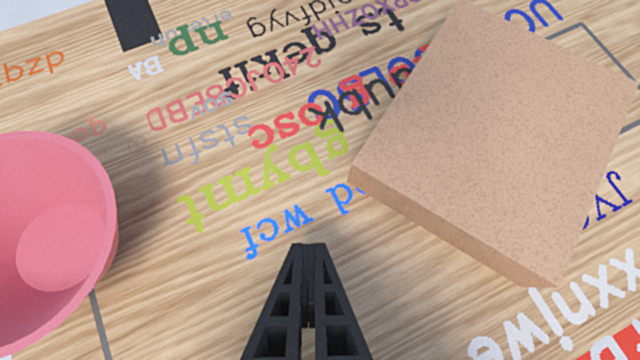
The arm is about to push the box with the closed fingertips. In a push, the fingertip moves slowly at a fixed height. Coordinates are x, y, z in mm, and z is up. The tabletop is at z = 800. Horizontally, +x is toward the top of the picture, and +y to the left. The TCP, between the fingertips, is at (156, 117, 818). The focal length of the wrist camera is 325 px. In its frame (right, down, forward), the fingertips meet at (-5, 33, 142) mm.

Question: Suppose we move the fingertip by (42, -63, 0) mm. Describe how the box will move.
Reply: It slides along with almost no turn.
